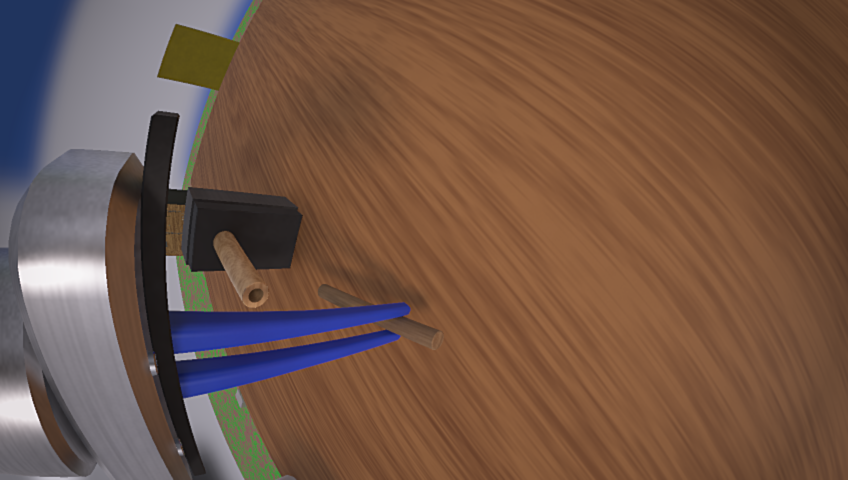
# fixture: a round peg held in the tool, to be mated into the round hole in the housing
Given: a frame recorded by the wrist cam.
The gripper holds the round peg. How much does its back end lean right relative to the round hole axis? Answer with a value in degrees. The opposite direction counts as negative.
11
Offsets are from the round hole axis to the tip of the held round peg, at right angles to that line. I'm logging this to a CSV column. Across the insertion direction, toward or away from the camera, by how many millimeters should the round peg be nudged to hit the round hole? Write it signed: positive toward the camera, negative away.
23
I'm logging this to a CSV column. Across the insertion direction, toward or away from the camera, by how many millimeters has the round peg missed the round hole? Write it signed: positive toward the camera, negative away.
-23
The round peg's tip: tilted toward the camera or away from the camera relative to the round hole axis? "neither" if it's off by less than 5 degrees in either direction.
away
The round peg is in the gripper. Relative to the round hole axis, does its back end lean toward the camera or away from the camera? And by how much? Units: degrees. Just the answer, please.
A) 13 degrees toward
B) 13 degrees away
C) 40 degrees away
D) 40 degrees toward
A
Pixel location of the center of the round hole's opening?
[255, 295]
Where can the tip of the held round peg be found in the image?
[323, 290]
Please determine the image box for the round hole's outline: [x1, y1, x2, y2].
[248, 288, 263, 302]
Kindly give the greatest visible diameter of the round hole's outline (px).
16
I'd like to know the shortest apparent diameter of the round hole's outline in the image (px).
13
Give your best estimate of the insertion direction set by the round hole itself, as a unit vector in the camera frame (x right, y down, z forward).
[-0.72, -0.42, 0.55]
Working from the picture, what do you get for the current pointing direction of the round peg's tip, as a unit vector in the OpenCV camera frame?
[-0.79, -0.15, 0.60]
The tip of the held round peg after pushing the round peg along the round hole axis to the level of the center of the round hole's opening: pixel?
[318, 285]
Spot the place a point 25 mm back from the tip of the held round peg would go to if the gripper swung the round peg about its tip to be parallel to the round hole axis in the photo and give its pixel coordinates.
[351, 318]
